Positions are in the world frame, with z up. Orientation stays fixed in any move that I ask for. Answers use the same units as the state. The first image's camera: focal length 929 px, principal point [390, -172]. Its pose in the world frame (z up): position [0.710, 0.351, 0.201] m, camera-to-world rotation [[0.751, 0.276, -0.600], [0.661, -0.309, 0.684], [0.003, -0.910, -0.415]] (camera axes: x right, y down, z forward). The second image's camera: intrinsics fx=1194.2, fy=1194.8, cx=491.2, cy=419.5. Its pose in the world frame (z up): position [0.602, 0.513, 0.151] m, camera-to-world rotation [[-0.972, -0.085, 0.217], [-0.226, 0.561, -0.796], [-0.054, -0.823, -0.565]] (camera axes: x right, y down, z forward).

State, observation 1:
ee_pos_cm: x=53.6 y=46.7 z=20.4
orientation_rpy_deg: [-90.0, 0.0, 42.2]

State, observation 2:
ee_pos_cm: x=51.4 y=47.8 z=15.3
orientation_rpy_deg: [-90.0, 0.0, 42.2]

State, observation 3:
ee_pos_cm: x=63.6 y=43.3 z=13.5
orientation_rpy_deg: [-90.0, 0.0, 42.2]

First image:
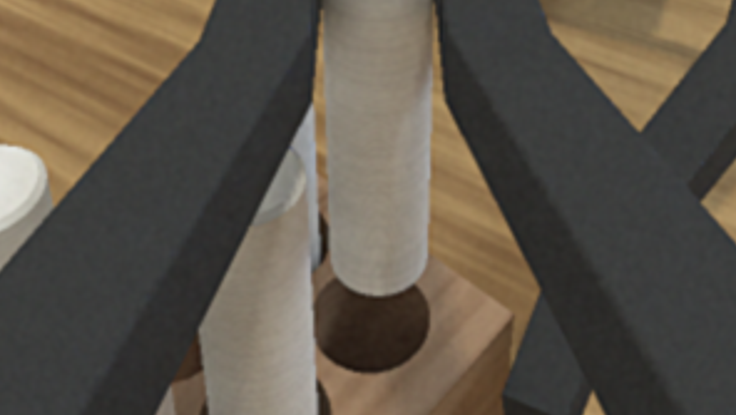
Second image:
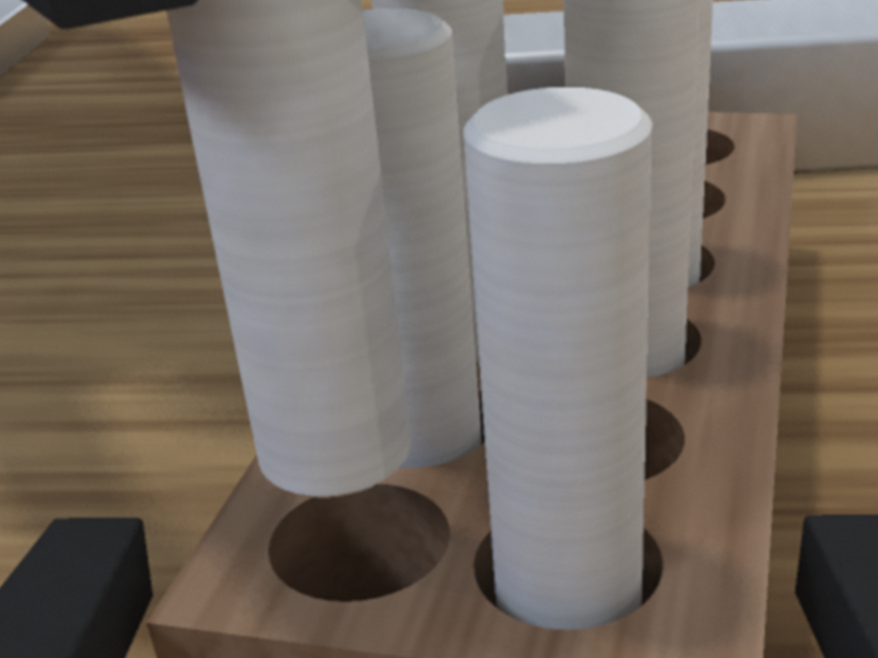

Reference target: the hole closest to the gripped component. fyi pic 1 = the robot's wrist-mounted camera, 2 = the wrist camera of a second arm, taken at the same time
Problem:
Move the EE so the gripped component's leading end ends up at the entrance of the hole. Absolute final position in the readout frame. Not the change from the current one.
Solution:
x=63.6 y=43.1 z=12.3
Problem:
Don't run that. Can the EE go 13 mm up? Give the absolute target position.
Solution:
x=63.6 y=43.3 z=14.8
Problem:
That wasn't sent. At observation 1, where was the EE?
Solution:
x=53.6 y=46.7 z=20.4
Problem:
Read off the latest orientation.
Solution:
[-90.0, 0.0, 42.2]
